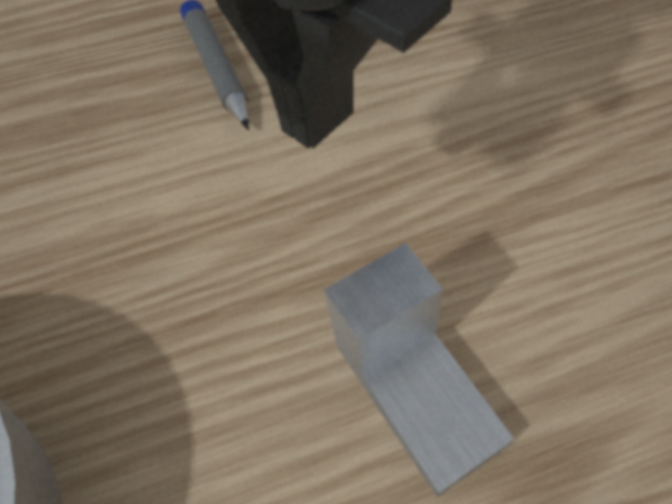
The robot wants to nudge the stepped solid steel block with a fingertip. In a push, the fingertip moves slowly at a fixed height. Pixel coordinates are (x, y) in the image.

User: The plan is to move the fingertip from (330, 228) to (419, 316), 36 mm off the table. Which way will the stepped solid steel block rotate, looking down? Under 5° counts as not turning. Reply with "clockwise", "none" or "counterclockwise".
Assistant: clockwise
